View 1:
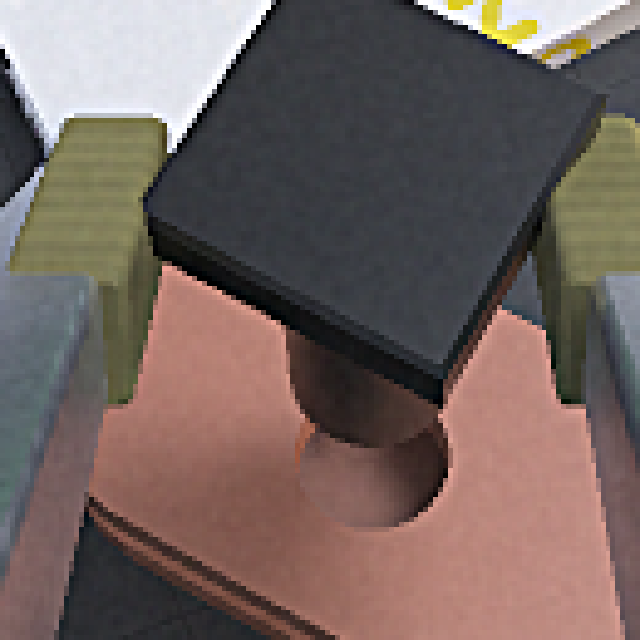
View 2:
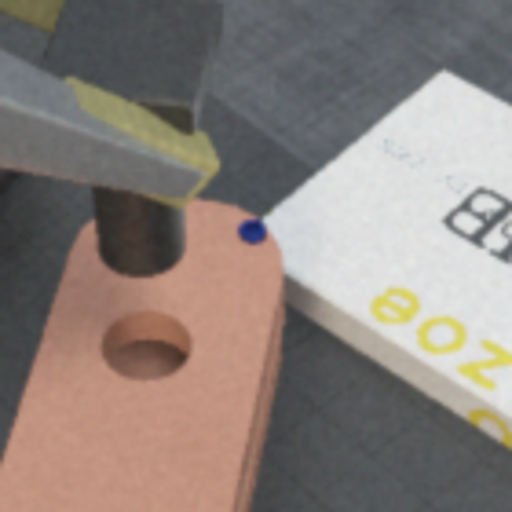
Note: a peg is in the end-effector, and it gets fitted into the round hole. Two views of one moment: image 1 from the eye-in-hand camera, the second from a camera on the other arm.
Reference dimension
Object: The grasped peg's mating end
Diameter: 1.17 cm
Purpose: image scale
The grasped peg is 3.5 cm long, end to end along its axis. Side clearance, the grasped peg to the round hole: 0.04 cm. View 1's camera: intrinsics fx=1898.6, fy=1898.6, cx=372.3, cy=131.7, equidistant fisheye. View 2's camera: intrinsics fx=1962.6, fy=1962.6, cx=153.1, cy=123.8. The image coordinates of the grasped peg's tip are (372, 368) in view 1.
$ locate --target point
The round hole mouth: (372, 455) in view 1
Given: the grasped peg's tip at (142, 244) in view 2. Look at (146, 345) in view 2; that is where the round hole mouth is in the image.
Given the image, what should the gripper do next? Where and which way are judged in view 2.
It's lined up and straight, so guide it straight in.

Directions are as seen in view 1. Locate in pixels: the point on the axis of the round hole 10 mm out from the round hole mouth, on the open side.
(372, 416)

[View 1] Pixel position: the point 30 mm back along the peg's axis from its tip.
(372, 188)

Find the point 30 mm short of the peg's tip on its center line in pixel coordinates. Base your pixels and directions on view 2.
(130, 72)

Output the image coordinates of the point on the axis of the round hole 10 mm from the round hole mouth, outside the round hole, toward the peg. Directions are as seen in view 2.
(143, 296)

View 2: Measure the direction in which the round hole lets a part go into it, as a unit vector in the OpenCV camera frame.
[0.04, 0.73, 0.68]

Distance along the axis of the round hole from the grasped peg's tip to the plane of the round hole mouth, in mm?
20.0 mm

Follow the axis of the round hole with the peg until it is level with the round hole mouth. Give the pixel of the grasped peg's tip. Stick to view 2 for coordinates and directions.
(148, 345)

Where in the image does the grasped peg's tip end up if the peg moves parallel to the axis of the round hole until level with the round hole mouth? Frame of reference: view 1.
(372, 451)

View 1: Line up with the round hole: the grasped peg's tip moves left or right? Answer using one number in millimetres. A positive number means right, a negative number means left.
0.0
